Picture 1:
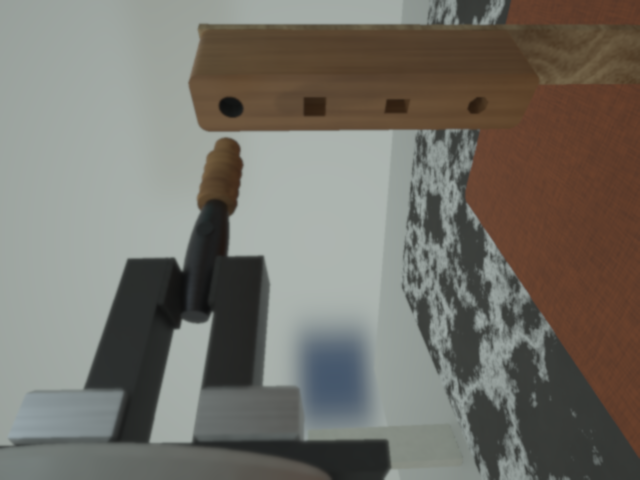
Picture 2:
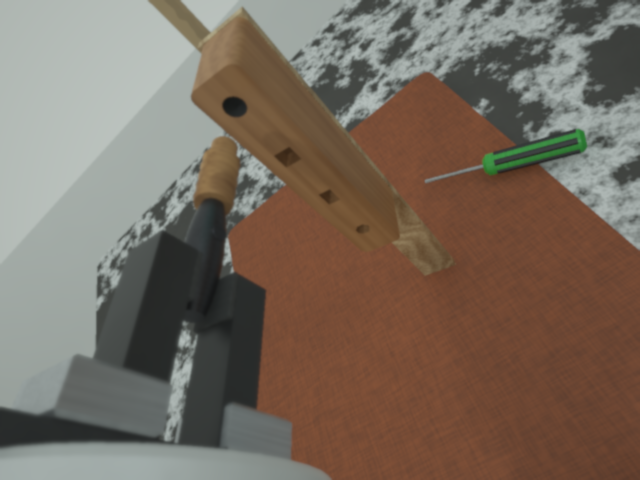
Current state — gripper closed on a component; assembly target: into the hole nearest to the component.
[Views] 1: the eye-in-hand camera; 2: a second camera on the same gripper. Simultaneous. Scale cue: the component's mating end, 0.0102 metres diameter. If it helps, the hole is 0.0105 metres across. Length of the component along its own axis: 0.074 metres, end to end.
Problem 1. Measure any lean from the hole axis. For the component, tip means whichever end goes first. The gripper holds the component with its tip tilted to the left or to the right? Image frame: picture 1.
The tip is tilted to the right.

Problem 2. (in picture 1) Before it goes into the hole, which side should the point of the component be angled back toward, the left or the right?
It should be angled back toward the left.

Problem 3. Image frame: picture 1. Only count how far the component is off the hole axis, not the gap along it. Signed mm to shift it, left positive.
0.9 mm

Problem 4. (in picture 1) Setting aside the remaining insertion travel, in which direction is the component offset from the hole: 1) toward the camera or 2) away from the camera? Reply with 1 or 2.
2

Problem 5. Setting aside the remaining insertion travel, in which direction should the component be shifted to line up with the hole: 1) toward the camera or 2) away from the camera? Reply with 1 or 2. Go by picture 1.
1
